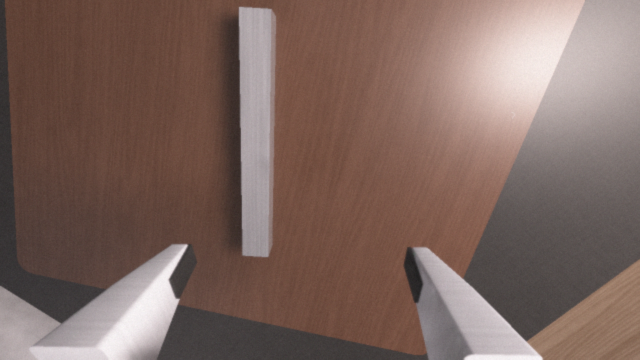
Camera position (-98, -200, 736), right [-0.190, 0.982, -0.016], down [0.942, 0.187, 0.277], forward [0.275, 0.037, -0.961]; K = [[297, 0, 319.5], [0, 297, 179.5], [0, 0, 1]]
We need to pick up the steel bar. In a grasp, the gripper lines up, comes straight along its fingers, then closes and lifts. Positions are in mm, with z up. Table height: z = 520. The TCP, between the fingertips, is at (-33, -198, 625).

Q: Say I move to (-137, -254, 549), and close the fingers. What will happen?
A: The fingers miss it, and close on air.

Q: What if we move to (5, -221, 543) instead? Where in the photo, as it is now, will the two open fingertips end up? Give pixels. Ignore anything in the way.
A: (207, 233) and (329, 235)

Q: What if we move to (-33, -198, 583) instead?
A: (226, 214) and (384, 215)

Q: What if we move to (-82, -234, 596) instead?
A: (150, 114) and (339, 116)

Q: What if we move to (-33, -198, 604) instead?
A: (213, 230) and (393, 233)

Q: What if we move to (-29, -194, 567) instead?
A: (240, 211) and (384, 212)

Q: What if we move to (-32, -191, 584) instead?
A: (238, 217) and (396, 219)

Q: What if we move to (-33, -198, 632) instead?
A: (188, 261) and (409, 264)

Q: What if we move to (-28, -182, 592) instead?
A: (249, 235) and (414, 237)
